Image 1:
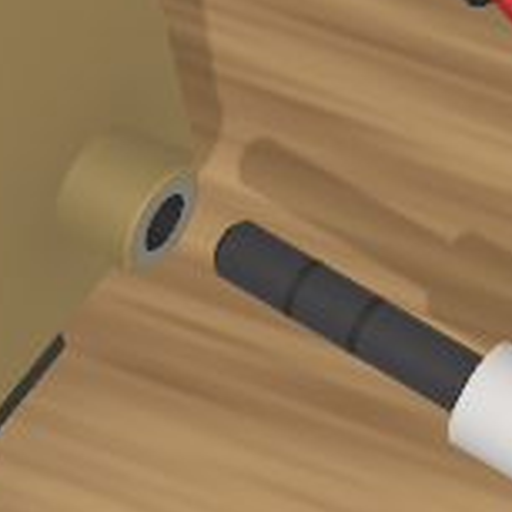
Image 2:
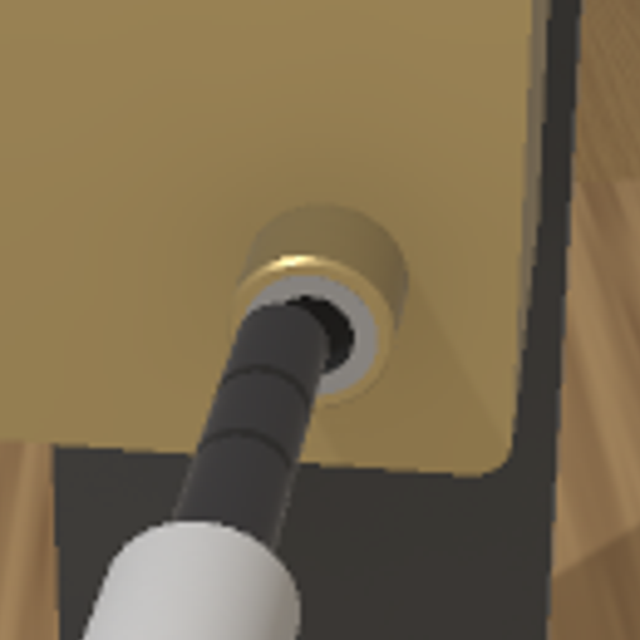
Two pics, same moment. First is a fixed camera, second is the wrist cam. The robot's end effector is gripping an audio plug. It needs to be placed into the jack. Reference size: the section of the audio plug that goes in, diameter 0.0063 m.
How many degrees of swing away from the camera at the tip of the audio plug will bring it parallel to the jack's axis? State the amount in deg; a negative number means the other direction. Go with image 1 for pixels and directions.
1

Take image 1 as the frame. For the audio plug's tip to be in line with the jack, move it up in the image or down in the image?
Down

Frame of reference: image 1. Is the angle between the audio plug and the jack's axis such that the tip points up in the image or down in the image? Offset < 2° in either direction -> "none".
none

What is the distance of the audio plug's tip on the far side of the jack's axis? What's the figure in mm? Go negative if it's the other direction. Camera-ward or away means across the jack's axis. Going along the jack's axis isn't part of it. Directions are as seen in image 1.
-4.6

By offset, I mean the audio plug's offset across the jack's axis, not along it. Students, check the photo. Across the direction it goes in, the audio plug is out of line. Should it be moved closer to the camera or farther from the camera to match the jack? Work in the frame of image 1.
Farther
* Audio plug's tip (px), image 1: (226, 243)
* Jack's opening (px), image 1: (164, 222)
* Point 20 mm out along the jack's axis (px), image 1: (326, 316)
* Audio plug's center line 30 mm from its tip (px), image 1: (480, 392)
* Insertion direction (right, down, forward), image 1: [-0.84, -0.49, 0.25]
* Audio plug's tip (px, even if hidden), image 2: (284, 337)
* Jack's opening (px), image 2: (309, 335)
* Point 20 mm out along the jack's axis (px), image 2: (265, 488)
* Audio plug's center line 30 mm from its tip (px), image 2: (201, 605)
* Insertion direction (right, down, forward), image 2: [0.09, -0.36, 0.93]
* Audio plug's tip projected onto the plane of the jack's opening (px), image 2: (303, 276)
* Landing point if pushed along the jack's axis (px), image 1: (154, 201)
